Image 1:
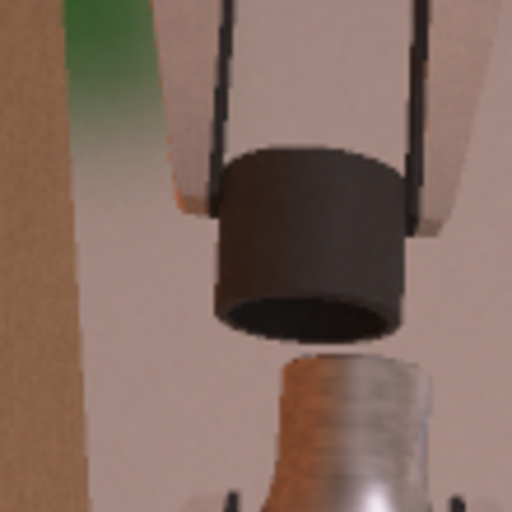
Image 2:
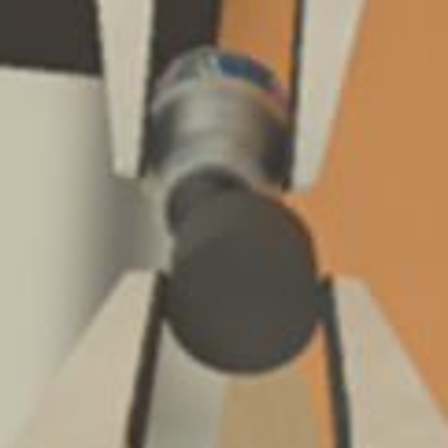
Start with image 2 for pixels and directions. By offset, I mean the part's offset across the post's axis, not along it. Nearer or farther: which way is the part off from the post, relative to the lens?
Farther
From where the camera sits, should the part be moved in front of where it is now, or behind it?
in front
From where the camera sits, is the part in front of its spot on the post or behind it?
behind
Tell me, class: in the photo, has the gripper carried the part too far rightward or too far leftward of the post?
It has carried it too far rightward.
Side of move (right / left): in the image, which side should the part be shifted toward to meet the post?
Left
